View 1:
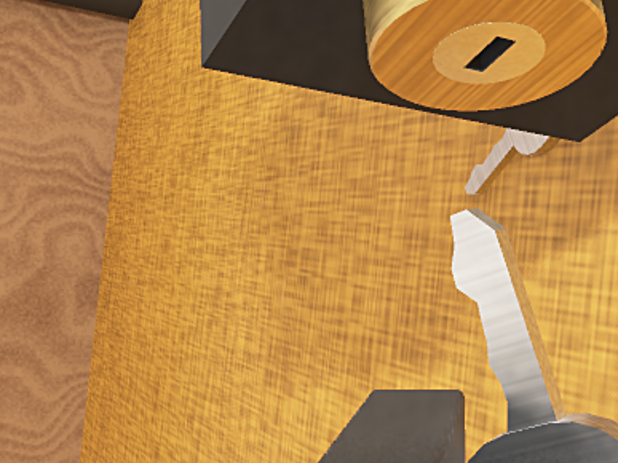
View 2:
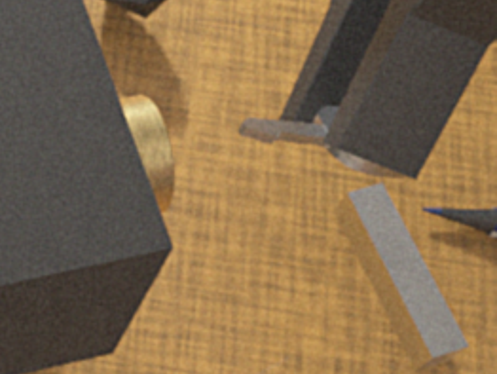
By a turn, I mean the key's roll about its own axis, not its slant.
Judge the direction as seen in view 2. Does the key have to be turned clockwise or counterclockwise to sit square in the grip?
counterclockwise

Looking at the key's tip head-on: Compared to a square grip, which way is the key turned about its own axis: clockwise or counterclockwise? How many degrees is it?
25.4° clockwise

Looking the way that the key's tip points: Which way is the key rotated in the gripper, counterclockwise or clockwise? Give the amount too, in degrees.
25.4° counterclockwise
